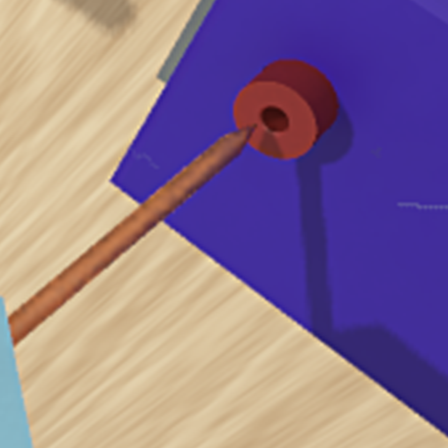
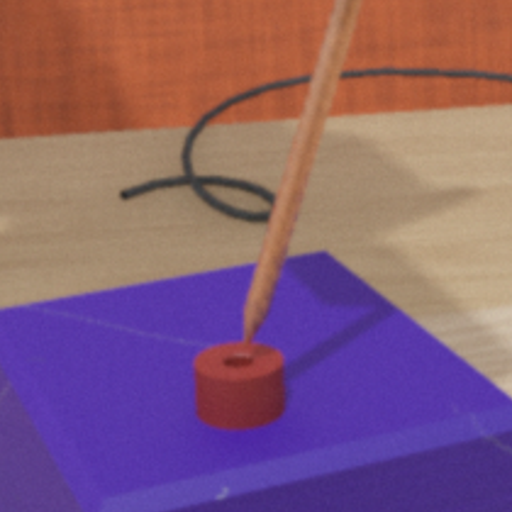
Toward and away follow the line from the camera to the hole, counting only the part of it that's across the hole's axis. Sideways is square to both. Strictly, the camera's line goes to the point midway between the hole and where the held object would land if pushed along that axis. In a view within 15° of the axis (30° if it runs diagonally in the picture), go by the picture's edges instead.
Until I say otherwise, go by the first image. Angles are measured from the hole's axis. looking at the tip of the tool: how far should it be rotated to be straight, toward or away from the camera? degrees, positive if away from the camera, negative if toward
+18°
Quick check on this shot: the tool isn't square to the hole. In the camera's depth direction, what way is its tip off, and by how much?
Toward the camera, 18°
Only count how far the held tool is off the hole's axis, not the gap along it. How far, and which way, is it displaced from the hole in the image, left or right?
1.0 mm left
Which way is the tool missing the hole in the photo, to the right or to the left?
It's missing it to the left.
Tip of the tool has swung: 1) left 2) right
2
